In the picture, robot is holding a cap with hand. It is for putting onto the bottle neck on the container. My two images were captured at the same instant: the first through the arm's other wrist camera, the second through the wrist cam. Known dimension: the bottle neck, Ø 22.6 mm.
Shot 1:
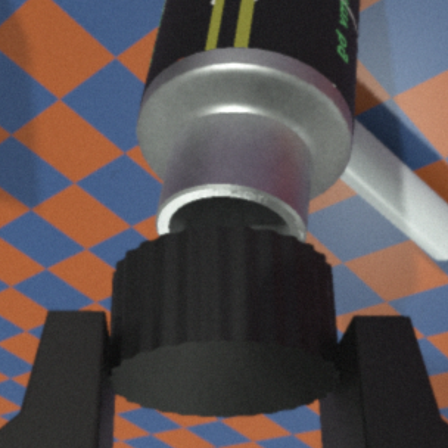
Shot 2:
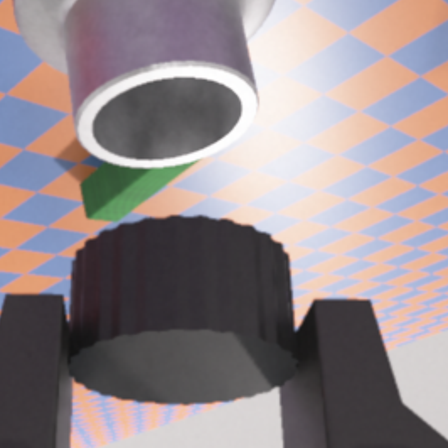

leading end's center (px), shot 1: (221, 281)
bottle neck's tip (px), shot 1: (229, 234)
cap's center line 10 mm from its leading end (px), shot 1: (223, 354)
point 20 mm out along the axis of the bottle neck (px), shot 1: (212, 355)
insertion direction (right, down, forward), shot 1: [0.15, -0.85, 0.50]
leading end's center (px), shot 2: (180, 269)
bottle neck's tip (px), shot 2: (167, 122)
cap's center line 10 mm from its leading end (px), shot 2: (181, 343)
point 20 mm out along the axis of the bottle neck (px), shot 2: (193, 276)
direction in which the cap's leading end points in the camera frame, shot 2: [0.01, -0.90, 0.43]
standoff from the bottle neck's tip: 14.8 mm
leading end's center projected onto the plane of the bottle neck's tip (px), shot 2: (163, 166)
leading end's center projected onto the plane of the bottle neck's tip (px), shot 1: (235, 189)
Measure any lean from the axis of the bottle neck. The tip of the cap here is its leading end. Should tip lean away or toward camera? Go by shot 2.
toward
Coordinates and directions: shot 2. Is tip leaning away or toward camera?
away
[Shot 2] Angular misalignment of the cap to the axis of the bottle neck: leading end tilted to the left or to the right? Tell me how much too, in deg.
right, 7 degrees
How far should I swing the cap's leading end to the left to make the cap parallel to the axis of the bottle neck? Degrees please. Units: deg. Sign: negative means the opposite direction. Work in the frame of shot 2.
+7
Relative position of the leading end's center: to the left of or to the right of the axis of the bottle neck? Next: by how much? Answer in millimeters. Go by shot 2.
left, 1.4 mm
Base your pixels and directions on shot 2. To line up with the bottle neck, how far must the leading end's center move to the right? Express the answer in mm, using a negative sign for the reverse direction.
+1.4
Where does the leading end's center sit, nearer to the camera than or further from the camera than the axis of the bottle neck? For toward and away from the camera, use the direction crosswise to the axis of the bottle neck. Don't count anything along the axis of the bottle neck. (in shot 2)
further
